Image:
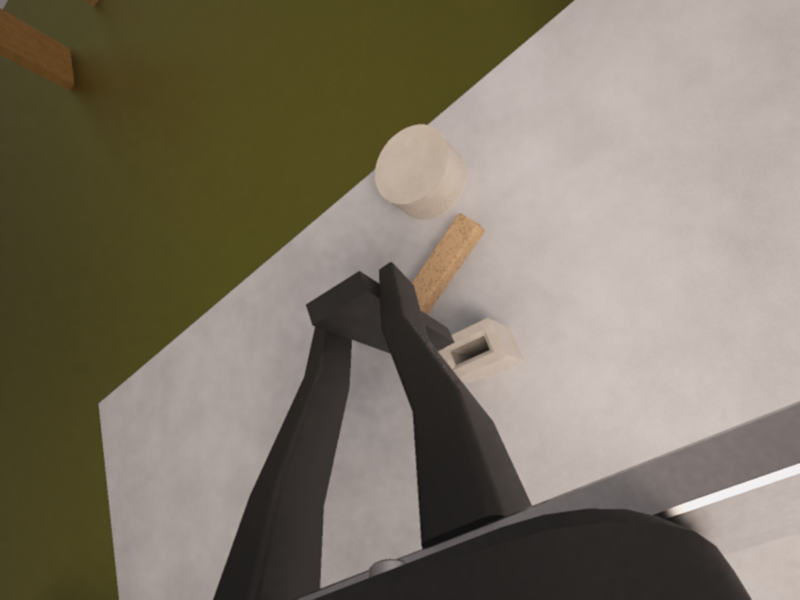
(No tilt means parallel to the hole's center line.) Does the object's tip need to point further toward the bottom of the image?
No

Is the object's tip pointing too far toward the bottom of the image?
Yes

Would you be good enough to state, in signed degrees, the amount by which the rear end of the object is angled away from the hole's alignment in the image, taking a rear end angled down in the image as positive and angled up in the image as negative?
-5.5°

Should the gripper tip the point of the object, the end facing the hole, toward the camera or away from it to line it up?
Toward the camera

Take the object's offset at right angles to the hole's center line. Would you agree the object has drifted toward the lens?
Yes

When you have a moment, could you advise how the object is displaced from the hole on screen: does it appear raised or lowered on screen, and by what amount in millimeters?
Lowered, 1.5 mm

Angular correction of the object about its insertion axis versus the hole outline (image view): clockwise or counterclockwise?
clockwise

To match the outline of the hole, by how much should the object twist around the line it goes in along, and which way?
Clockwise, 5.0°.
